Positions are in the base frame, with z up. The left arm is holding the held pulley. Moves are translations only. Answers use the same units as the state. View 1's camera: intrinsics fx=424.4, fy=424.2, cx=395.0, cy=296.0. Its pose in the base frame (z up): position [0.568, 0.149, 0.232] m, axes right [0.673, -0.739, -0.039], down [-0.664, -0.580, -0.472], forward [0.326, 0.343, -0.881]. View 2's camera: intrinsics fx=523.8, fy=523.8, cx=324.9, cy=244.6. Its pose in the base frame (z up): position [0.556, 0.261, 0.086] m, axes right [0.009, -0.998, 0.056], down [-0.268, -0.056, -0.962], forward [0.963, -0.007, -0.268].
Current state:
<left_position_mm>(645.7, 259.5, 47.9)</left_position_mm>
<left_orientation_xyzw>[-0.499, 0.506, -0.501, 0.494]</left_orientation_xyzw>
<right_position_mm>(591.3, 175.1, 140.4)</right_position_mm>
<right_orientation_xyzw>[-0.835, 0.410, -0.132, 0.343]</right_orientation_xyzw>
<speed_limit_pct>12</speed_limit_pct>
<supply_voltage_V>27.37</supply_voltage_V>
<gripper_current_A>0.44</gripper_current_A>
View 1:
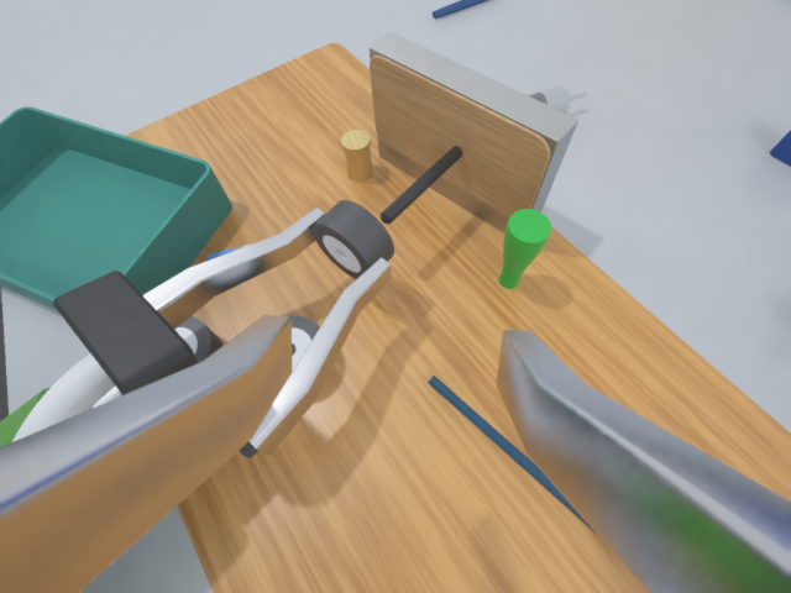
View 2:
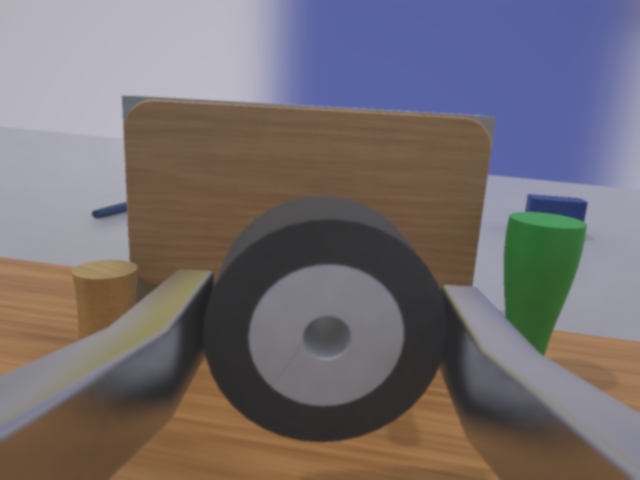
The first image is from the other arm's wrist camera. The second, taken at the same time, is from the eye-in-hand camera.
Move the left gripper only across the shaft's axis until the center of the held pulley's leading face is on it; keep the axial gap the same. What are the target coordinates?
(645.8, 255.5, 49.3)
